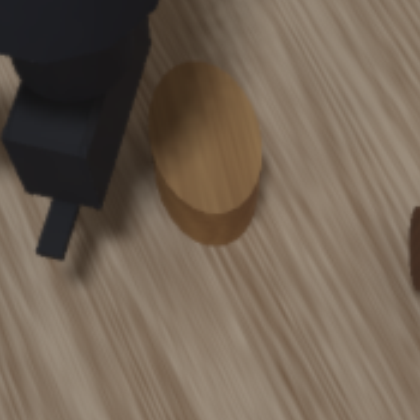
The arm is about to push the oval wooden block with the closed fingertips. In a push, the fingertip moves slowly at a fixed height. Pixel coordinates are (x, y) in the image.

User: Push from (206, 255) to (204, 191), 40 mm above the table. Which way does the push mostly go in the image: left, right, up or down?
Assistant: up

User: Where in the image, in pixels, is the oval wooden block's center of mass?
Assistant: (205, 155)

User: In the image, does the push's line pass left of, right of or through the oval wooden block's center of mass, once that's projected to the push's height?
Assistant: Through it

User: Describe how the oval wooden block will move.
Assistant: It slides along with almost no turn.
